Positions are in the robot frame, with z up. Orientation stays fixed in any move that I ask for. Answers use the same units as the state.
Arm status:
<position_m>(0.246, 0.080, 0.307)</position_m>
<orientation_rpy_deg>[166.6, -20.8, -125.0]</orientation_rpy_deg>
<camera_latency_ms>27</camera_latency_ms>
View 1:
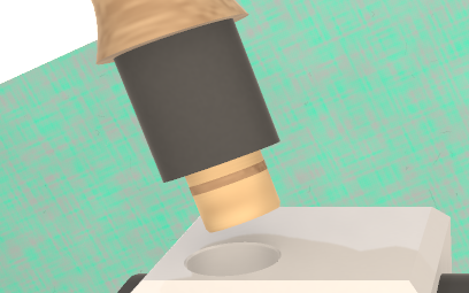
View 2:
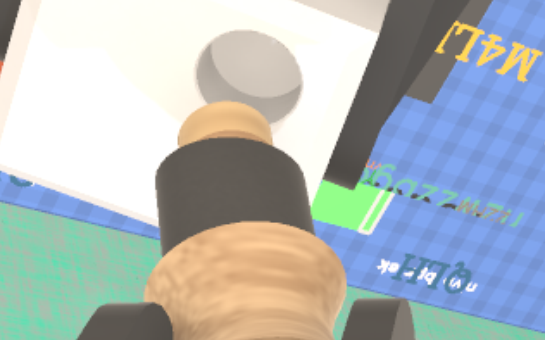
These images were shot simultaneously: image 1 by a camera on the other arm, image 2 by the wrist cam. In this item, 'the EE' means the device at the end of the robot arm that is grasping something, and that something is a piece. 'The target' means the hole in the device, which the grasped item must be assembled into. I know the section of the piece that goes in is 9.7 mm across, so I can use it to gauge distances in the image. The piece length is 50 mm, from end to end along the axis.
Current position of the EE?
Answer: (0.246, 0.080, 0.307)
